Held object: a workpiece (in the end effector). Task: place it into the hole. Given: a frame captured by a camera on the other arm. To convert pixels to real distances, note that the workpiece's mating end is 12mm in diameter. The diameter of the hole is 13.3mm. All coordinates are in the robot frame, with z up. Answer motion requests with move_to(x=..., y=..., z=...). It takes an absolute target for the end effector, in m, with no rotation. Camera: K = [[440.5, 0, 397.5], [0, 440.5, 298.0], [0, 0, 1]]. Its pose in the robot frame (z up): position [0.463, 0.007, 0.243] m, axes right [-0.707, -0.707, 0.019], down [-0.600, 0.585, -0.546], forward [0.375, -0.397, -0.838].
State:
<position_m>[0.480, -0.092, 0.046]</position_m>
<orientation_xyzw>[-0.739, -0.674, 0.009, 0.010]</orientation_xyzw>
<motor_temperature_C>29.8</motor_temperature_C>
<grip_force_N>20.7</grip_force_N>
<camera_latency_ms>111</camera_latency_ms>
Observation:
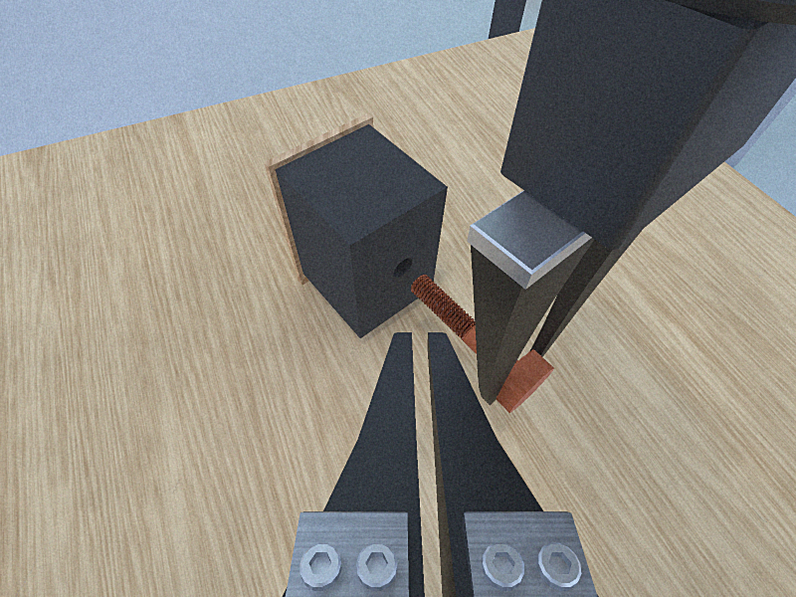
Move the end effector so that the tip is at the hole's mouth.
move_to(x=0.492, y=-0.093, z=0.046)

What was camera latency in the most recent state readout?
111 ms

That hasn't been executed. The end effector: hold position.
move_to(x=0.480, y=-0.092, z=0.046)
